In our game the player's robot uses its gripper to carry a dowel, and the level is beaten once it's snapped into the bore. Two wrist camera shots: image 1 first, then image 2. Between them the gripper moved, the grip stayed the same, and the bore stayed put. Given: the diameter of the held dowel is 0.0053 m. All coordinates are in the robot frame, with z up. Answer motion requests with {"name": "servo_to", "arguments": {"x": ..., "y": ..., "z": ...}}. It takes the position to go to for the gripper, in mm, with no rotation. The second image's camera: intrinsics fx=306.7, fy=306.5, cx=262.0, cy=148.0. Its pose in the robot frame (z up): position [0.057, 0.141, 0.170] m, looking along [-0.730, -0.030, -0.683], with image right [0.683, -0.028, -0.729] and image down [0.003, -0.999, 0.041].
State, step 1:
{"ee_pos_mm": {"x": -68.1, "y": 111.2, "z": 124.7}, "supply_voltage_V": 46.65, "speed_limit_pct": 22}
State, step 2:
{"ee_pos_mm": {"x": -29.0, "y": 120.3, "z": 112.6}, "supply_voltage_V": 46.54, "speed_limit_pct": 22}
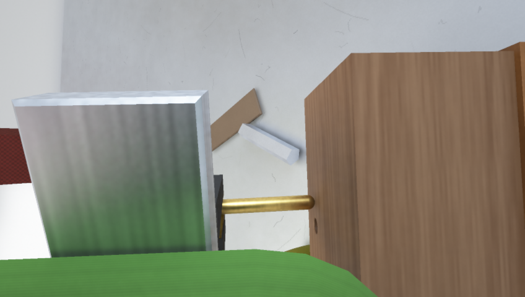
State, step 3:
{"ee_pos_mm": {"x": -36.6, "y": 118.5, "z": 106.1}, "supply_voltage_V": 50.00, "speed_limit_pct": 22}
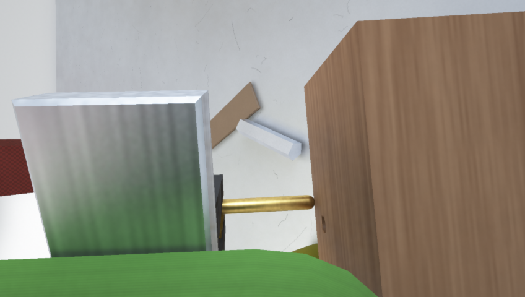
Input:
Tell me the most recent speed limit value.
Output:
22%
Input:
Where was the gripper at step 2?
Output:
{"x": -29.0, "y": 120.3, "z": 112.6}
